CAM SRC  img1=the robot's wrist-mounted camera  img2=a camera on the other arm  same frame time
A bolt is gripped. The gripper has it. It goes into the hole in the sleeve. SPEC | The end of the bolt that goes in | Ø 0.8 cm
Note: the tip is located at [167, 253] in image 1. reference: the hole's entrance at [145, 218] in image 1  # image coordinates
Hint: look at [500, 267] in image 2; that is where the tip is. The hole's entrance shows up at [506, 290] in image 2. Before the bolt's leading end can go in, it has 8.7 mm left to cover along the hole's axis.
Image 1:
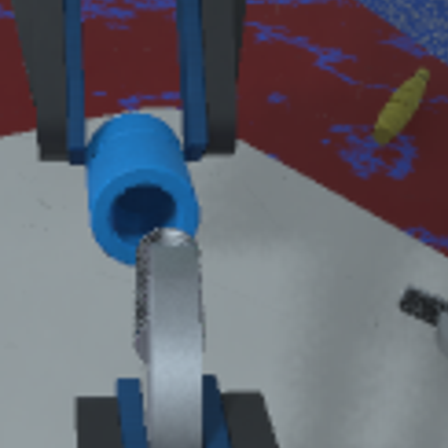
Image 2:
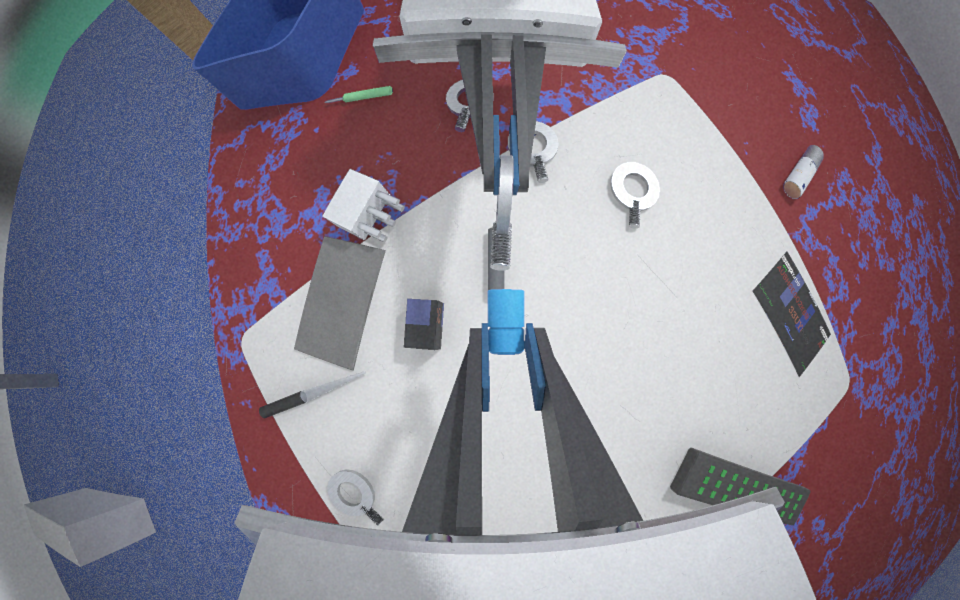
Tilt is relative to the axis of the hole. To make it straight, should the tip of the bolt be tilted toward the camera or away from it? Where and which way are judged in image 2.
The tip should be tilted 11° away from the camera.
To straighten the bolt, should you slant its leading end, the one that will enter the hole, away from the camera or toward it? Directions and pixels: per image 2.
away
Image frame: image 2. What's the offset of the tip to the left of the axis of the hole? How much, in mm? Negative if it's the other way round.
2
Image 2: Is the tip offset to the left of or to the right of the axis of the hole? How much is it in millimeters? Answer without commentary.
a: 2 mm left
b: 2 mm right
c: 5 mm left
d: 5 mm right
a
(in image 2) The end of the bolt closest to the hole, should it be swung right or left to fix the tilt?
It should be swung right.
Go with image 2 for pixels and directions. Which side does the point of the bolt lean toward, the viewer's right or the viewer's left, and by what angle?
The viewer's left, 3°
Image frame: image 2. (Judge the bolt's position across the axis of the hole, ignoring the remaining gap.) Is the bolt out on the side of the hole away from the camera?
Yes
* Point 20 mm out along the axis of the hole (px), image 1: [157, 282]
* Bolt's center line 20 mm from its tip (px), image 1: [170, 355]
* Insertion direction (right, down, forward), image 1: [-0.01, -0.45, 0.89]
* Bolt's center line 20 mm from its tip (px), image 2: [502, 220]
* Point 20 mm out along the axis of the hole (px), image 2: [505, 238]
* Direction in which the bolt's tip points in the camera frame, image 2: [-0.07, 0.97, -0.22]
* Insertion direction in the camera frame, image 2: [0.00, 1.00, -0.03]
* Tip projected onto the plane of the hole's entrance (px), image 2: [500, 290]
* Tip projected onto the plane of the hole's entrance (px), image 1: [161, 226]
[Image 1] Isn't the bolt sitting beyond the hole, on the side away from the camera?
Yes
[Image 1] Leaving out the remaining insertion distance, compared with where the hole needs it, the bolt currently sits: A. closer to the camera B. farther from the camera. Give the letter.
B
